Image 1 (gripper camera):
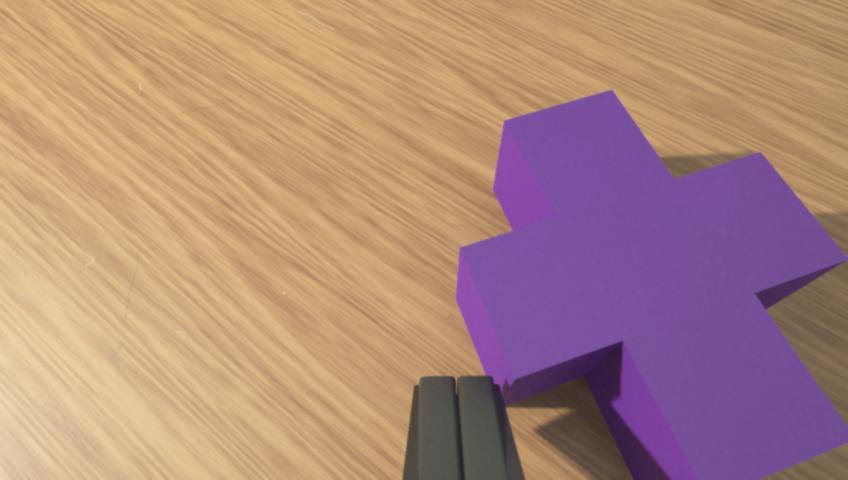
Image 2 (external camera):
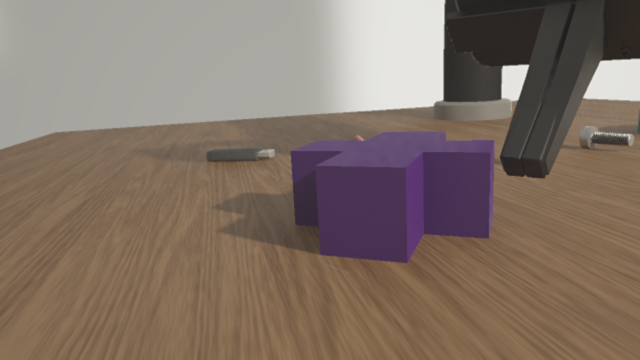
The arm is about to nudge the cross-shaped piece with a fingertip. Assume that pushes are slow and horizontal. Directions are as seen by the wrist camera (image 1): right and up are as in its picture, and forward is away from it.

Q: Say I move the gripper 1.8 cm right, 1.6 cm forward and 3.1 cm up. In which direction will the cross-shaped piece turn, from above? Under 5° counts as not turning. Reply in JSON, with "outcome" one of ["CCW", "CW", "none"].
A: {"outcome": "CW"}

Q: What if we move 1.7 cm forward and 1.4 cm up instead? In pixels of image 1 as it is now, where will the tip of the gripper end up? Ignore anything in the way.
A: [451, 316]

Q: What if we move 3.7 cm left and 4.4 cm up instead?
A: [273, 178]

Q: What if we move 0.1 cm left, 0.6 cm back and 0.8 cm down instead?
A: [452, 447]

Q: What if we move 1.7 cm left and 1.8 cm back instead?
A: [359, 429]

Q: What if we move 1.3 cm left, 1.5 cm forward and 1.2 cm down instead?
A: [397, 426]
